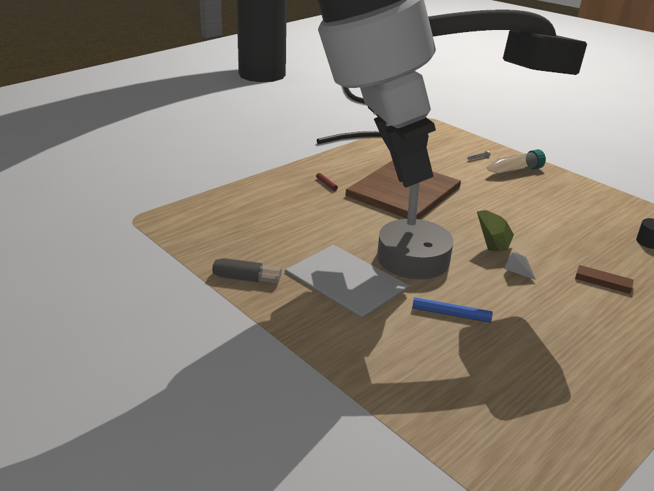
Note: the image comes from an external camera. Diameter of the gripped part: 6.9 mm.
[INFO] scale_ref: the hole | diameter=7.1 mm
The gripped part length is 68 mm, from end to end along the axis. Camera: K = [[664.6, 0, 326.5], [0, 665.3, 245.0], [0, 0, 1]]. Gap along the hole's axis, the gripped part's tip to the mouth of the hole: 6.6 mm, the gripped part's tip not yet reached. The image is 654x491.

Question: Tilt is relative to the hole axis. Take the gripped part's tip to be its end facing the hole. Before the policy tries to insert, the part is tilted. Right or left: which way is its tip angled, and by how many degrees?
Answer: Right, 2 degrees
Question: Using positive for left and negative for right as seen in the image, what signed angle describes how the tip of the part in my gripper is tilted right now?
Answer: -2°
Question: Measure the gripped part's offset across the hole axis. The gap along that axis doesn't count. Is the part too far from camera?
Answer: Yes
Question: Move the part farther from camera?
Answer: No
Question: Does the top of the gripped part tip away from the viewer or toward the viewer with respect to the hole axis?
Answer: away
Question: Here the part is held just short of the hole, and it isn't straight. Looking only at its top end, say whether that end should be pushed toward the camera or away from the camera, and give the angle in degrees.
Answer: Toward the camera, 7°
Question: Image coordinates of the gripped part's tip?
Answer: (411,223)
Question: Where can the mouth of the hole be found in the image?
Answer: (427,244)
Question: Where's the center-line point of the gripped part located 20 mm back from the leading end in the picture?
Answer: (413,199)
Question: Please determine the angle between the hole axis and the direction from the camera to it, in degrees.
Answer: 59
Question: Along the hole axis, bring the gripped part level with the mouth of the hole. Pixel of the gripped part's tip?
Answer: (410,230)
